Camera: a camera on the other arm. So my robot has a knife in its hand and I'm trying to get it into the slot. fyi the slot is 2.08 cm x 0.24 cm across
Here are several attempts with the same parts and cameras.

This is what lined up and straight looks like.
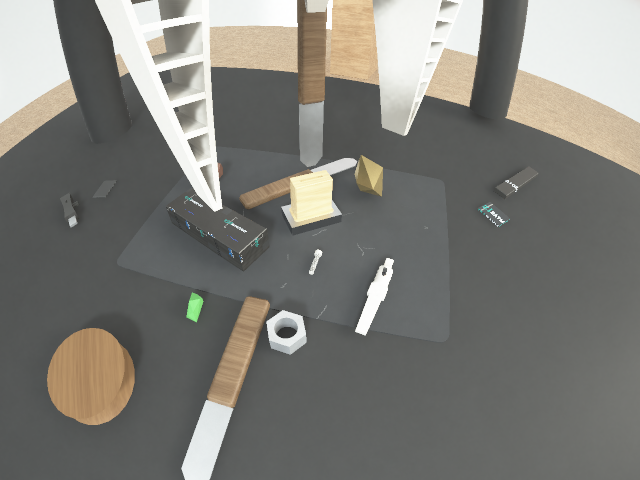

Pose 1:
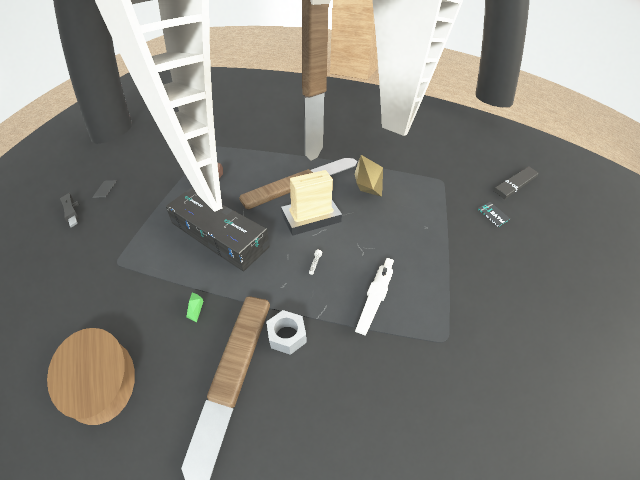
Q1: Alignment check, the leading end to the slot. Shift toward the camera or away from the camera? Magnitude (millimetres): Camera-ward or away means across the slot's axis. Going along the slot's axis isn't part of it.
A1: toward, 2 mm
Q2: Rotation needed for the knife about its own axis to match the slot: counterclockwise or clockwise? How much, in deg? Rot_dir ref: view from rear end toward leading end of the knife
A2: clockwise, 21 deg
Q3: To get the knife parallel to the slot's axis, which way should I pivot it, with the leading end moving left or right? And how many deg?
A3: 0 deg
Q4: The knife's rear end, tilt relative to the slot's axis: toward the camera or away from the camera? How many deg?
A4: 0 deg
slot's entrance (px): (311, 178)

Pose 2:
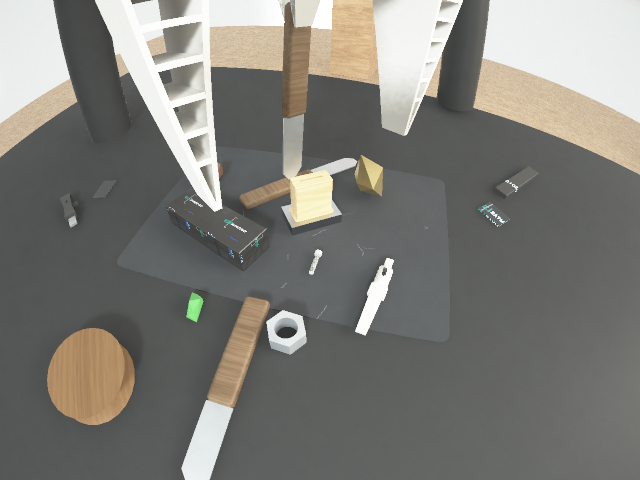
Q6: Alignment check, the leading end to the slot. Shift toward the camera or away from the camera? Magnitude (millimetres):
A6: away, 3 mm
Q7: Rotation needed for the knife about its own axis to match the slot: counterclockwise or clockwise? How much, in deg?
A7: clockwise, 20 deg
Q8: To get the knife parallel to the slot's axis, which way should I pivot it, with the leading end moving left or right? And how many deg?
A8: right, 3 deg
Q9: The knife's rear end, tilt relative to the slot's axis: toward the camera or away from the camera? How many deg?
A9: away, 1 deg
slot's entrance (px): (311, 178)
